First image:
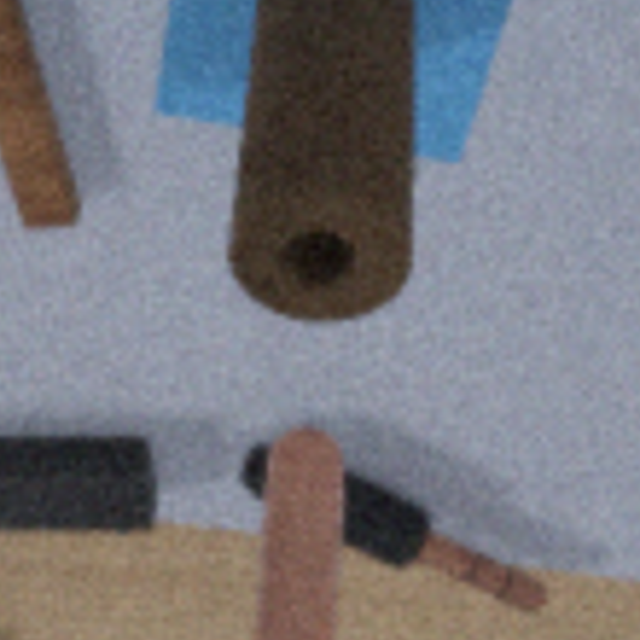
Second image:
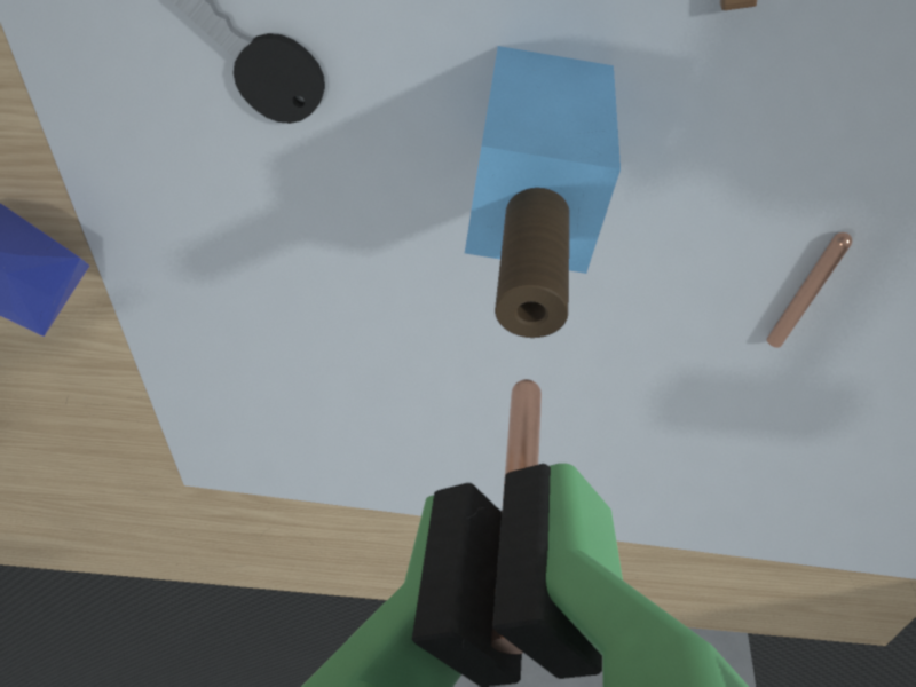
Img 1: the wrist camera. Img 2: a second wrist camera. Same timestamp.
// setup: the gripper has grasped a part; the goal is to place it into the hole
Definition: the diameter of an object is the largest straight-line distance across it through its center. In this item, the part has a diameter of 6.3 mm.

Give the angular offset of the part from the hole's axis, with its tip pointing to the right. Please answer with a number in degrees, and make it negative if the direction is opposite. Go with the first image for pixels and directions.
0
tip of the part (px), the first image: (308, 435)
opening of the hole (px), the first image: (319, 261)
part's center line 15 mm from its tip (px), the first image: (298, 583)
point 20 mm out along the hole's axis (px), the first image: (308, 430)
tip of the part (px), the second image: (527, 382)
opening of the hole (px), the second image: (531, 313)
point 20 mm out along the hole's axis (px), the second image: (527, 381)
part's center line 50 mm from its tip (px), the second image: (512, 619)
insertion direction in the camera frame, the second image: [0.10, -0.73, 0.68]
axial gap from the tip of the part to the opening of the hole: 21 mm
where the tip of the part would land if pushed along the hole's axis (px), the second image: (531, 313)
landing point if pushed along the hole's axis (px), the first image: (319, 262)
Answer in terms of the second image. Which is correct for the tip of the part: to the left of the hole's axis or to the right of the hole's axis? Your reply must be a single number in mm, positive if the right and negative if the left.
0
